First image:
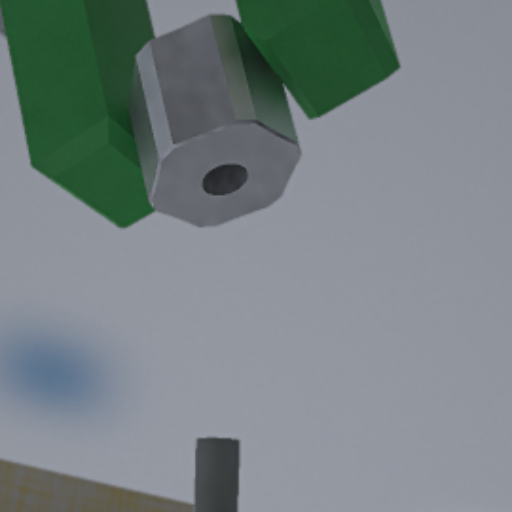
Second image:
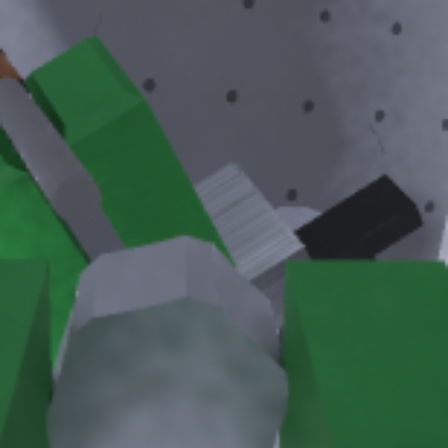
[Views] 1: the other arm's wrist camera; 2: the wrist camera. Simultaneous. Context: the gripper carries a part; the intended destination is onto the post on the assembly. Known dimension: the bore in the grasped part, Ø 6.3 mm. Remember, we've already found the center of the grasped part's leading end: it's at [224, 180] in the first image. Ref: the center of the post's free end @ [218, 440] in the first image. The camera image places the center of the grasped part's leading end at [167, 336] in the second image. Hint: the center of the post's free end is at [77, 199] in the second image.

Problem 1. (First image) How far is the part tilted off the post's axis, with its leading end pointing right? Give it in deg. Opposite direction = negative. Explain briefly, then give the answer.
Leading end at [224, 180]
10 mm back along its center line: [209, 114]
If it were straight, that would be at [227, 103]
The difference has a component of 18.1 px left
At about 7.49 px/mm, that's 18.1 / 7.49 = 2.4 mm
Its tail end leans asin(2.4 / 10) = 14° that way, so its leading end points right
Answer: 14

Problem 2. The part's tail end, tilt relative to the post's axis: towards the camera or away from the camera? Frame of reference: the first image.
away

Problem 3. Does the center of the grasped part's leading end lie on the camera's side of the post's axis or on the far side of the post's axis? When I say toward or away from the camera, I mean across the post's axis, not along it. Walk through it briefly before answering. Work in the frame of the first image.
The first image: leading end at [224, 180], post at [218, 440]
The second image: leading end at [167, 336], post at [77, 199]
Let g be the gap along the axis, d the offset away from the first image's camera, and s the offset to the right in the first image
s ≈ -0.3 mm
In the first image it looks 34.1 mm out along the axis: 0.99 g - 0.11 d = 34.1
In the second image it looks 15.7 mm out along the axis: 0.43 g - 0.9 d + 0.04 s = 15.7
Solving: g = 34.3 mm, d = -1.1 mm
Answer: camera's side

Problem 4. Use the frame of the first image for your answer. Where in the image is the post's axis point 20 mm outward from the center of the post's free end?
[223, 290]

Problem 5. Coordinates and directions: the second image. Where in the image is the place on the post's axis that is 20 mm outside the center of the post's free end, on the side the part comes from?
[123, 266]

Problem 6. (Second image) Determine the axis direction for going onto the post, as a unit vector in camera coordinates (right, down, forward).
[-0.30, -0.32, 0.90]

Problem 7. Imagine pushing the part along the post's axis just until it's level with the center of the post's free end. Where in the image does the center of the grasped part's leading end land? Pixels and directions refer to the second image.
[80, 208]

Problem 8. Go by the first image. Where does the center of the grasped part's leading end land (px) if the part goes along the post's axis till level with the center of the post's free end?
[216, 439]
